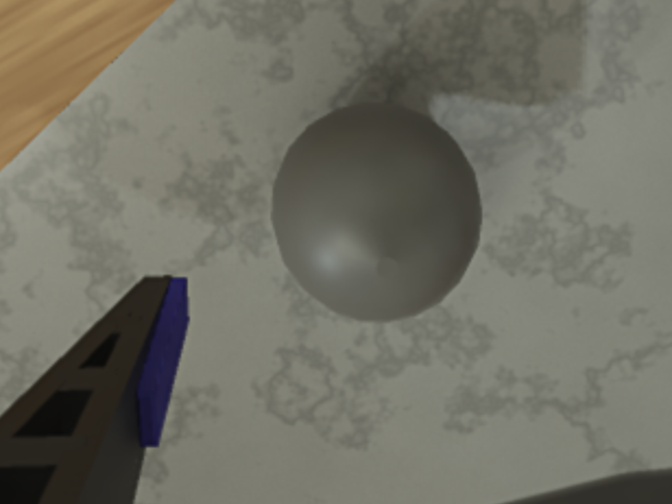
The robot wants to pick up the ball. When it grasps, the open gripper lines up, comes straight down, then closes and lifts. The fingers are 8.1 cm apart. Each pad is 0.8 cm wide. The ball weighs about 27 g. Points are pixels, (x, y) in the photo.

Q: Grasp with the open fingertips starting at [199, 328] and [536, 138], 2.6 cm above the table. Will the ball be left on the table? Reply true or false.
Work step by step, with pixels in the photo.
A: Way in: clear.
The fingers overlap it by 1.8 cm from their tips.
Width at the pads: 4.1 cm
Once gripped, the pads press on it about 10° from head-on.
Weight: about 27 g
Center of mass: [375, 207], 0.2 cm horizontally from the middle of where it's gripped
The pads can hold that.
Answer: false
